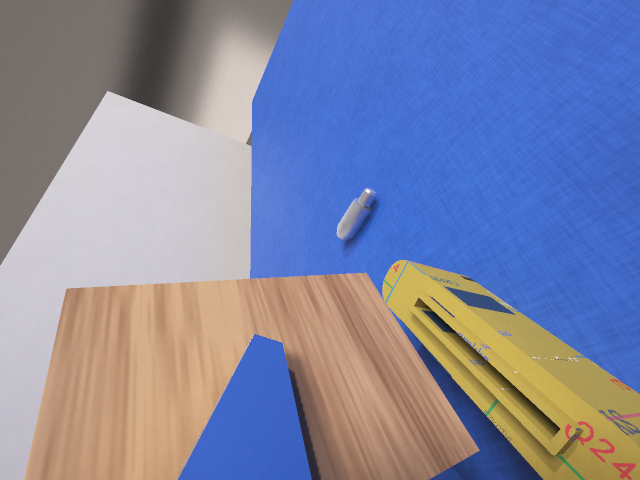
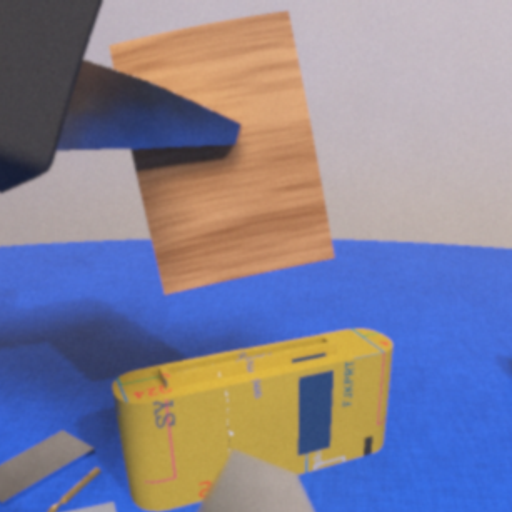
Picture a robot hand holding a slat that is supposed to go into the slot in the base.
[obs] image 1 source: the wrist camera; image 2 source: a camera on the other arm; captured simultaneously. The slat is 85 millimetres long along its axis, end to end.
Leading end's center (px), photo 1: [409, 345]
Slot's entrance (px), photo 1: [469, 352]
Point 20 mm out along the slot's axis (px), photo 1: [430, 349]
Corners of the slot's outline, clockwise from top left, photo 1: [418, 297], [560, 428], [550, 440], [413, 306]
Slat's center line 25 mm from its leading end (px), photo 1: [342, 360]
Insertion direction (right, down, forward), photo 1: [0.85, 0.22, 0.47]
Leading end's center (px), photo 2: [249, 275]
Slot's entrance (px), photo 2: [250, 354]
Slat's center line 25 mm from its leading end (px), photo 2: [234, 202]
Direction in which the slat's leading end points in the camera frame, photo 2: [0.18, 0.90, 0.39]
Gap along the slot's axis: 29 mm
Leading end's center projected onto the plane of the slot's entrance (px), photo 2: [251, 354]
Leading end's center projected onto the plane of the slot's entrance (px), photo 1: [470, 350]
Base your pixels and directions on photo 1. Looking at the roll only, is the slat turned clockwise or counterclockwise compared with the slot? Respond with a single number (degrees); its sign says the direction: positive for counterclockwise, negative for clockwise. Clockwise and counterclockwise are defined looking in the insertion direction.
-16
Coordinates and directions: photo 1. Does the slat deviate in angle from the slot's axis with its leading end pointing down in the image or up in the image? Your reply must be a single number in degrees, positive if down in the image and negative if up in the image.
-12
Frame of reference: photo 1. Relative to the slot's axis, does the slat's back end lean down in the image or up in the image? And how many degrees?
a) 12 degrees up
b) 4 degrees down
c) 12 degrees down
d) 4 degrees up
c
